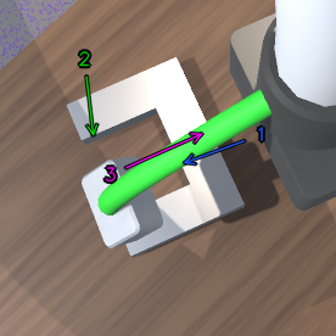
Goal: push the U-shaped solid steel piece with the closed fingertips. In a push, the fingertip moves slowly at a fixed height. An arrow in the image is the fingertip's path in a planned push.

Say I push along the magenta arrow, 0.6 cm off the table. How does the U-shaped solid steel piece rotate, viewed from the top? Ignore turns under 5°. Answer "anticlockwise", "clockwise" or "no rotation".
no rotation
